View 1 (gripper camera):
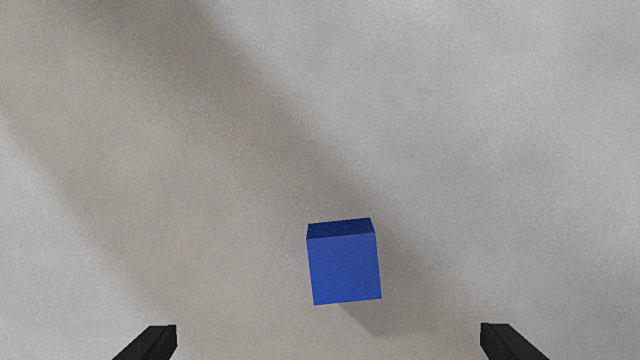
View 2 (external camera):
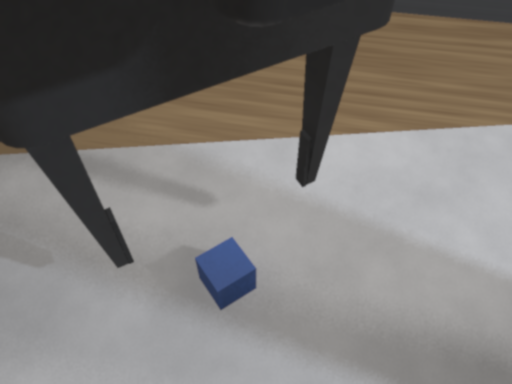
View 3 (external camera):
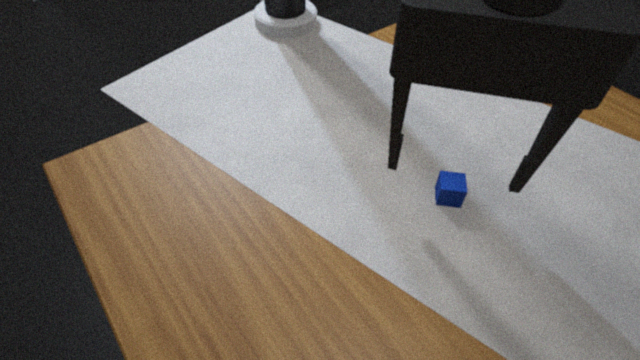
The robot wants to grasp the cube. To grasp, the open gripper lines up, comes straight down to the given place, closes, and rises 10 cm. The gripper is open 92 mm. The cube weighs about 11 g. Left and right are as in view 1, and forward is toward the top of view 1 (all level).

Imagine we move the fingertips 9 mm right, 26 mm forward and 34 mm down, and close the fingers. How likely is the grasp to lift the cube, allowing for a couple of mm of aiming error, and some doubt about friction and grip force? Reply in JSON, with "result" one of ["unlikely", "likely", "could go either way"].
{"result": "could go either way"}
